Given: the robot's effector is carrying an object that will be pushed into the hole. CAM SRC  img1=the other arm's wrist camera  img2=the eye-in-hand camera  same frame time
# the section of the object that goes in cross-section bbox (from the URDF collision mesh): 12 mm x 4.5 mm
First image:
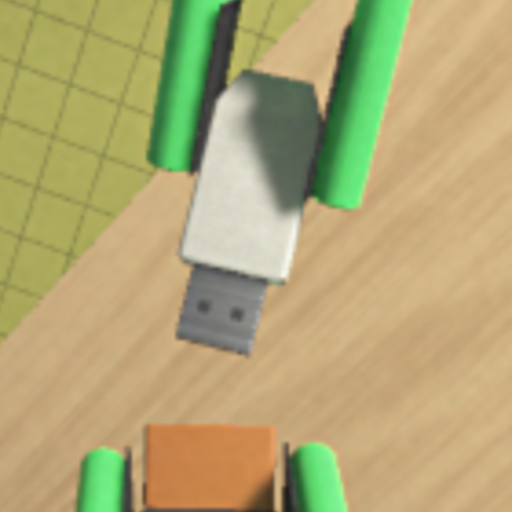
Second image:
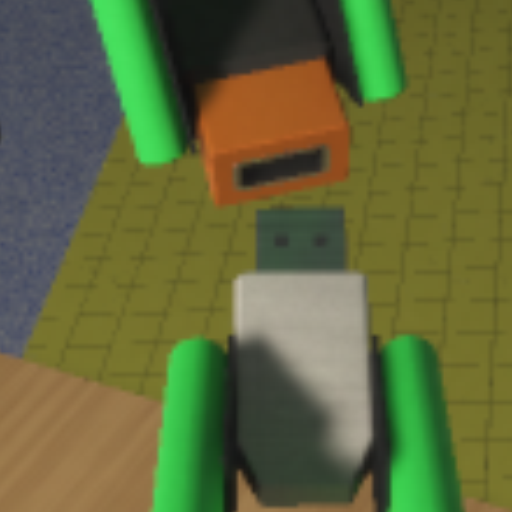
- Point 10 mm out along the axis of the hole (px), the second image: (298, 222)

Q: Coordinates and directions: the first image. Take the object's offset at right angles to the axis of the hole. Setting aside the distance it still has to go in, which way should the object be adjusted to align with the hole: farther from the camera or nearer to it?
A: Farther

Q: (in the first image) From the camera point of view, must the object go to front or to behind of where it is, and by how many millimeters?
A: To behind, 4 mm
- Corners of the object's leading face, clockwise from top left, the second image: (256, 207), (344, 206), (343, 226), (256, 227)
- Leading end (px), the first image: (212, 347)

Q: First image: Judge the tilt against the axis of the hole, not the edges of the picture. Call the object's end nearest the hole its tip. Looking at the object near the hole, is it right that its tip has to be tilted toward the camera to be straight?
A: Yes

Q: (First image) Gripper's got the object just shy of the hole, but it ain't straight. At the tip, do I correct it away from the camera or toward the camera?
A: Toward
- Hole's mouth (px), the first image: (211, 425)
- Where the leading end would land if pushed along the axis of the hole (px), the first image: (211, 424)
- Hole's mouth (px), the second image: (281, 168)
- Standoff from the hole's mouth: 12 mm
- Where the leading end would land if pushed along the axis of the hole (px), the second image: (279, 149)
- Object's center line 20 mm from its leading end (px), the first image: (243, 222)
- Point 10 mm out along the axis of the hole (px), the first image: (212, 363)

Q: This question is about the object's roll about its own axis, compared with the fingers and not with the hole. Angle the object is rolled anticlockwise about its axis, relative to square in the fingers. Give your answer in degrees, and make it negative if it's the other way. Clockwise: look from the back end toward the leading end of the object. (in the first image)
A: 0
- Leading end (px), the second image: (300, 217)

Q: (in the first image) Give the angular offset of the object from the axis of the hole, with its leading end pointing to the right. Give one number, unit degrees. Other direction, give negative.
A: -13

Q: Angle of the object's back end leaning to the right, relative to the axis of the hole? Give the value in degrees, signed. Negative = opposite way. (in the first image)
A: 13
